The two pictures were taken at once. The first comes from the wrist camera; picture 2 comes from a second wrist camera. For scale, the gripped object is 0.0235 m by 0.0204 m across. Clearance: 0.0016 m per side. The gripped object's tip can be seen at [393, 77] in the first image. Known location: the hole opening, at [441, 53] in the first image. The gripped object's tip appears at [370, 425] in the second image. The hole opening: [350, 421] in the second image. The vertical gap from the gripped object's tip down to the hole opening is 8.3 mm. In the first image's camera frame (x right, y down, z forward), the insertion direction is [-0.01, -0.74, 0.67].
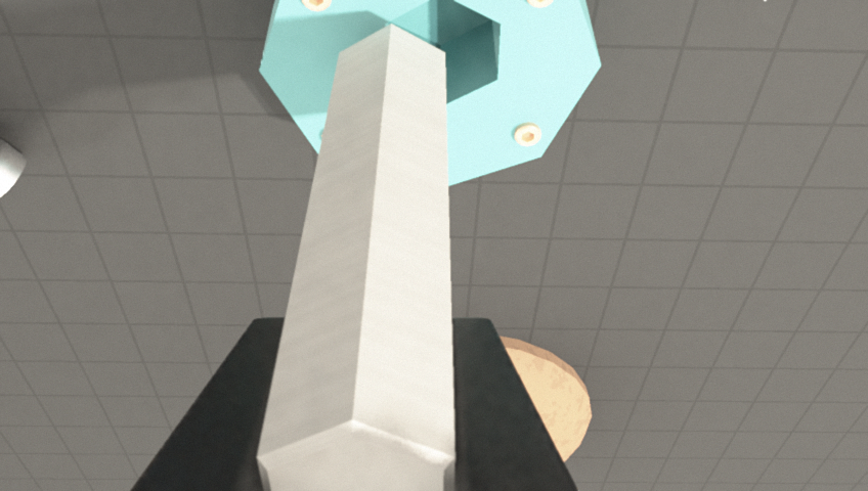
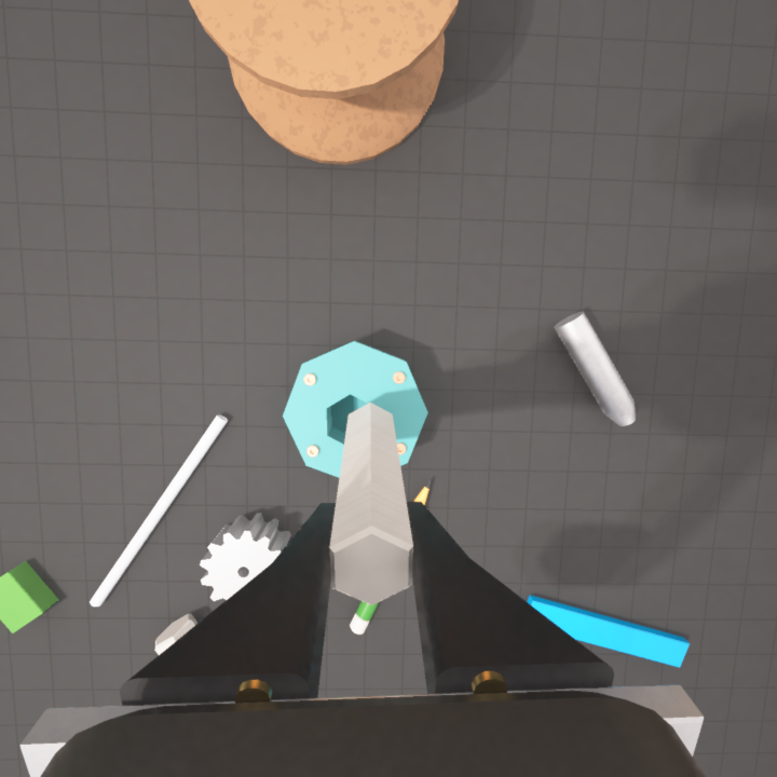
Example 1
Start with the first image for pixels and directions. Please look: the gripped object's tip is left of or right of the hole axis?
Left
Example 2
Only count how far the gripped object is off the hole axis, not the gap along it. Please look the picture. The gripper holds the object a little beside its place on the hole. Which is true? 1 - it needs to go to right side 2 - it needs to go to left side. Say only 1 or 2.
1
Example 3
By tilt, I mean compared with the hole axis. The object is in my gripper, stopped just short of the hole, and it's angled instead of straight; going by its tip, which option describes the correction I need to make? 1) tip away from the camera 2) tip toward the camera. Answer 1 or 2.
2
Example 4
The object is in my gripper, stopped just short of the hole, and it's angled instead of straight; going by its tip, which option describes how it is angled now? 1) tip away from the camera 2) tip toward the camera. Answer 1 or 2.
1
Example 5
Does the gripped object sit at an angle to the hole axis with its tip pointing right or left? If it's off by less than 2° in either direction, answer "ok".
ok
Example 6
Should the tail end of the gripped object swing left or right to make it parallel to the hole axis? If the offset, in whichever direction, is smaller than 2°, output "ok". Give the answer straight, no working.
ok
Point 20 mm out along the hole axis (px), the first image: [443, 115]
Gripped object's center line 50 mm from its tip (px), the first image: [380, 231]
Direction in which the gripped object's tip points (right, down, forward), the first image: [0.00, -0.62, 0.78]
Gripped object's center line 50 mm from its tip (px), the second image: [370, 476]
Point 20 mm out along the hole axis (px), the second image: [348, 430]
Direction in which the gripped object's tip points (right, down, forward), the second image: [-0.04, -0.28, 0.96]
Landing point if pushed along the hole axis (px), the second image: [370, 421]
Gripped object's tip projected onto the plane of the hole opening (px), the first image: [394, 53]
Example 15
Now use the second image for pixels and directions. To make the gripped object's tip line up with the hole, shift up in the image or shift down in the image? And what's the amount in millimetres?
Up, 0.2 mm
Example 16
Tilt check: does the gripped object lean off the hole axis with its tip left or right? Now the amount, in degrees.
Left, 1°
